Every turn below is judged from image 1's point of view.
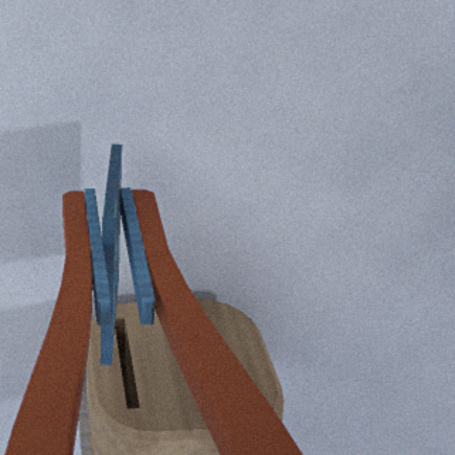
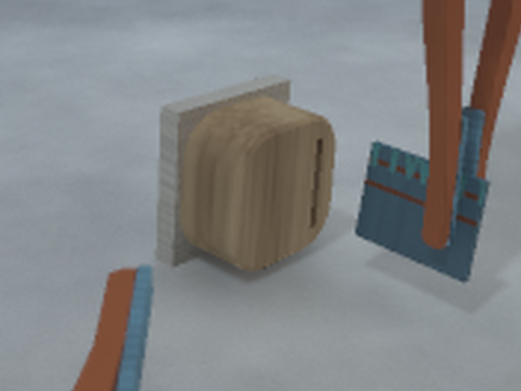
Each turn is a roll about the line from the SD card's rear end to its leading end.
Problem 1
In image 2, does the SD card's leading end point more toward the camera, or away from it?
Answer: away
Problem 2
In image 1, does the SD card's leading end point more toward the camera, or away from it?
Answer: away
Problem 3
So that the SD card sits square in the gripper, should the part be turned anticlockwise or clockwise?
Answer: anticlockwise
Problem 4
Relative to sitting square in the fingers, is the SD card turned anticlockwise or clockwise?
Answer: clockwise
